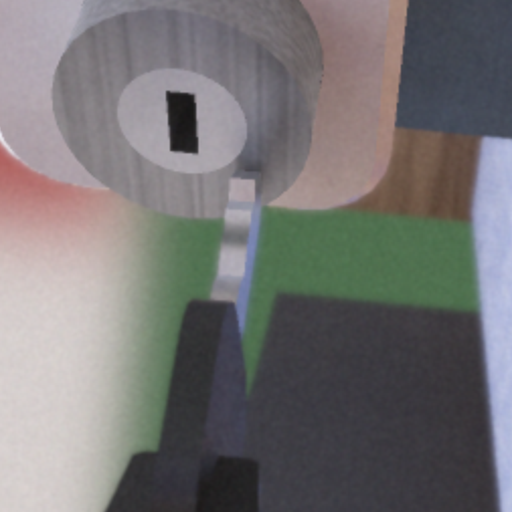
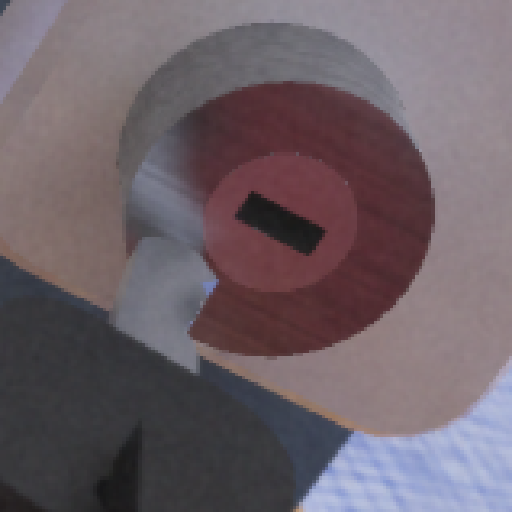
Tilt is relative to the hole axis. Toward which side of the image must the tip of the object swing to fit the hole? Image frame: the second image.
Left
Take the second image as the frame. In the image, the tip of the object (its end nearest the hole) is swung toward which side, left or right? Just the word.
right
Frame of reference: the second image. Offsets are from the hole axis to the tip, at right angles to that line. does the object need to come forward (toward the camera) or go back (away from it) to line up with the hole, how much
forward, 1.1 mm
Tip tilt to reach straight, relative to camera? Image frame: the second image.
8° toward the camera.
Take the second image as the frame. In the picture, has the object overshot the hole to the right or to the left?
It has overshot to the left.
